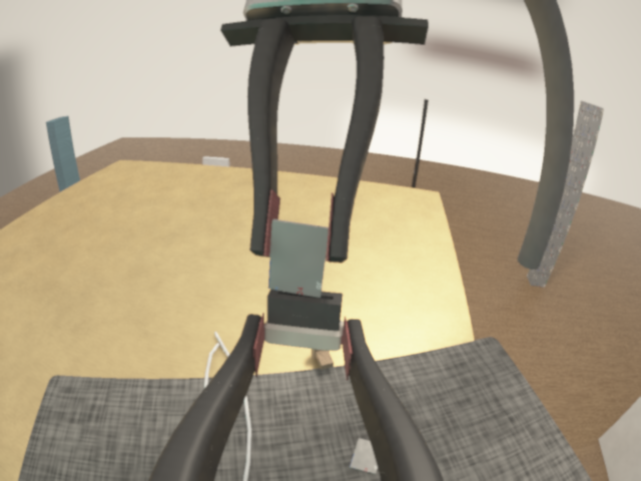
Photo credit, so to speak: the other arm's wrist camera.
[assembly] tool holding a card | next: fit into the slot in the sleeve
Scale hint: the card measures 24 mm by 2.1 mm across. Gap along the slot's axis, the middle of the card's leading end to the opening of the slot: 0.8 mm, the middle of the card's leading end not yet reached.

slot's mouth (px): (305, 295)
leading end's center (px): (294, 292)
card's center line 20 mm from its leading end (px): (298, 250)
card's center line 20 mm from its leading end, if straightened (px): (295, 250)
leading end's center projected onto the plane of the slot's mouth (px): (294, 293)
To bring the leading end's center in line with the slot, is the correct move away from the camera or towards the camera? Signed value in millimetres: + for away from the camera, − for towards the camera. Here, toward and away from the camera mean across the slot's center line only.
-0.9
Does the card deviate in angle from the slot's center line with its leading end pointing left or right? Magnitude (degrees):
3° left
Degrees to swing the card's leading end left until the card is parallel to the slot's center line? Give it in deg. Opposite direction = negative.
-3
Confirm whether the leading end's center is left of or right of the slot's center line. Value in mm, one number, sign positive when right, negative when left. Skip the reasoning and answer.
-5.0
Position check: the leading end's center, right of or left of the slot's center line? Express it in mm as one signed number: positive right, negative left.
-5.0
